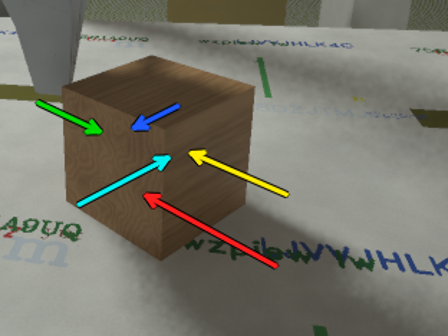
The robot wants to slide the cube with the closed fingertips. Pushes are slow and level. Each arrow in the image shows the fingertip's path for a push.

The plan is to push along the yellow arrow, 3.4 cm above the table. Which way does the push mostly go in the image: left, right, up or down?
left

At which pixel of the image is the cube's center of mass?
(155, 146)

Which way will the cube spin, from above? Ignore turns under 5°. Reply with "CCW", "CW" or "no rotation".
no rotation
